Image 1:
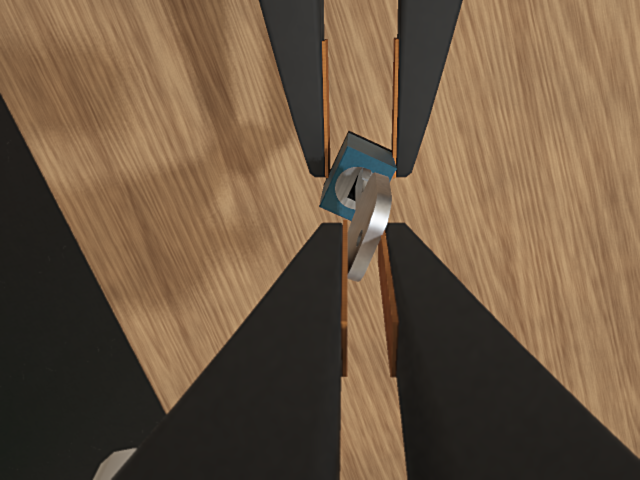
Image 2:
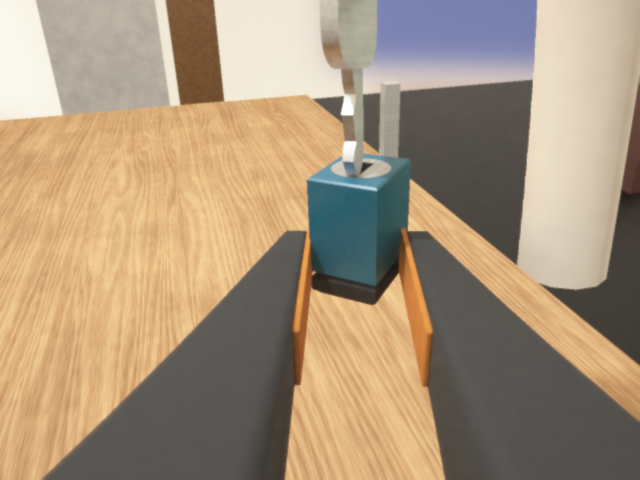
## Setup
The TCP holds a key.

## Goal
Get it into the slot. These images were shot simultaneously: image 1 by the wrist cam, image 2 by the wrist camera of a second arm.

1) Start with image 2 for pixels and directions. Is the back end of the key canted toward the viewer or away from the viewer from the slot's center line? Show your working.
If it were straight, the key would be seen about 70° from end-on
It's seen about 78° from end-on
Its back end leans 78 - 70 = 8° away from the viewer, so its leading end points toward the viewer
Final answer: Away
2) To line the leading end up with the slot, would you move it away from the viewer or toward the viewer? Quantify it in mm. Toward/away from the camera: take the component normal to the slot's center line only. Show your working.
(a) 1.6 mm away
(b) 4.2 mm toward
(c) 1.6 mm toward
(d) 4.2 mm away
Image 2: leading end at (353, 173), slot at (360, 167)
Image 1: leading end at (363, 174), slot at (357, 188)
Let g be the gap along the axis, d the offset away from image 2's camera, and s the offset to the right in image 2
s ≈ -1.6 mm
In image 2 it looks -1.1 mm out along the axis: 0.94 g + 0.33 d = -1.1
In image 1 it looks -3.9 mm out along the axis: 0.27 g + 0.96 d - 0.03 s = -3.9
Solving: g = 0.3 mm, d = -4.2 mm
Final answer: d
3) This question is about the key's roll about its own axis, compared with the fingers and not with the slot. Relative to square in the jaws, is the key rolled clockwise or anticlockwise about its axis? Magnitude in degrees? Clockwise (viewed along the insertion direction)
Clockwise, 20°
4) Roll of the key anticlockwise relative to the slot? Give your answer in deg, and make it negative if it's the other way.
5
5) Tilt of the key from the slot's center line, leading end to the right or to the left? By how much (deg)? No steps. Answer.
Right, 1°
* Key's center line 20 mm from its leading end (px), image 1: (364, 204)
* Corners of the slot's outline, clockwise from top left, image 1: (357, 174), (367, 179), (356, 201), (346, 197)
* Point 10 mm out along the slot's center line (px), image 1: (357, 198)
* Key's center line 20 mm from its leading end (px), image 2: (351, 71)
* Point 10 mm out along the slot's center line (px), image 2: (360, 121)
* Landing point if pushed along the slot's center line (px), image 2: (353, 174)
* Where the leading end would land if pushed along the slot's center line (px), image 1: (363, 174)
